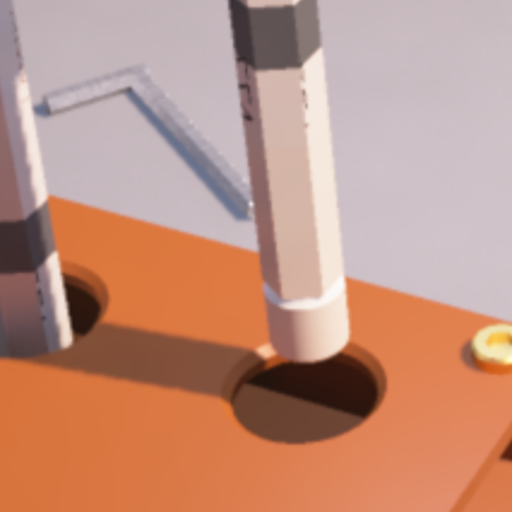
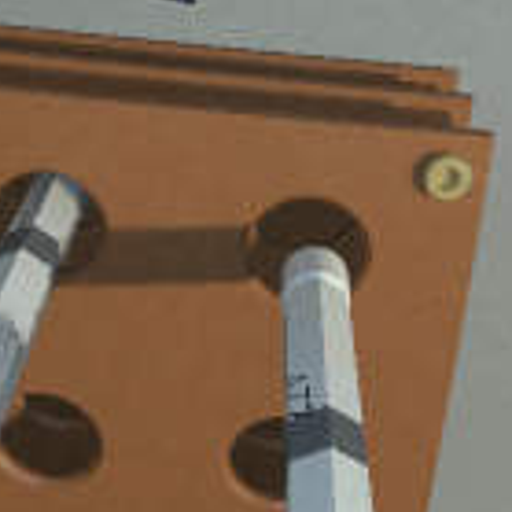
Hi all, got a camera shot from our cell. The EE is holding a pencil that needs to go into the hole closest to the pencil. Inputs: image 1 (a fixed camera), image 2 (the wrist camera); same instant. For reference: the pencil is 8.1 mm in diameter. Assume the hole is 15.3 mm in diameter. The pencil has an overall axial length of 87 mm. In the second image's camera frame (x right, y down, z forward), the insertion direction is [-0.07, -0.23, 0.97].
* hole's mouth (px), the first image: [304, 388]
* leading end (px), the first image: [310, 343]
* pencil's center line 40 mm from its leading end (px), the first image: [273, 11]
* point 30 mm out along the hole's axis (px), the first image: [281, 153]
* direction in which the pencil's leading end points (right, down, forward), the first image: [-0.03, 0.81, 0.58]
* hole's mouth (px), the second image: [305, 254]
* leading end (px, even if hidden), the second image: [314, 272]
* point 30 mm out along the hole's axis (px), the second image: [313, 378]
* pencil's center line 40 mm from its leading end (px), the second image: [324, 465]
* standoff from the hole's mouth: 0.006 m
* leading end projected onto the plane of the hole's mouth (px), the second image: [312, 251]
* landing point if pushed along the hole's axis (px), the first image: [314, 387]

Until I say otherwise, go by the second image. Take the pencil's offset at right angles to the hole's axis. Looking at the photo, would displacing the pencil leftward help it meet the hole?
Yes

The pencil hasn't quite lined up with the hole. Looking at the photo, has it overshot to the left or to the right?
It has overshot to the right.

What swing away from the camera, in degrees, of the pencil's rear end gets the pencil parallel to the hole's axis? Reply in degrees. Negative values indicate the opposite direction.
0

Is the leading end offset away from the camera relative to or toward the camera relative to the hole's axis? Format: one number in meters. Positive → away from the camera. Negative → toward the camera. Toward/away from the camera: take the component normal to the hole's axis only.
0.000
